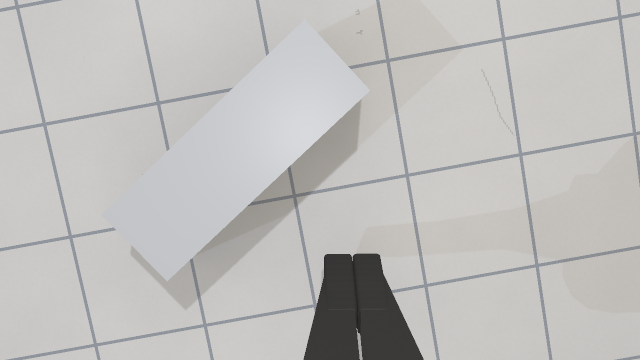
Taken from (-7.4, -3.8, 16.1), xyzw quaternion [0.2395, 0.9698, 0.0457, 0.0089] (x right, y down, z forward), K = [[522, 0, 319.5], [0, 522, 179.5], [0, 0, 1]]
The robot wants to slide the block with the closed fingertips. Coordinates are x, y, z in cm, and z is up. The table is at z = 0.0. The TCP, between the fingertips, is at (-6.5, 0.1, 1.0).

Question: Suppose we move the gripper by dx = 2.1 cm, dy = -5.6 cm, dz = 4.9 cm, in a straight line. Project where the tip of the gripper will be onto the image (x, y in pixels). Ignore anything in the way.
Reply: (140, 129)

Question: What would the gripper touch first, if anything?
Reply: Nothing
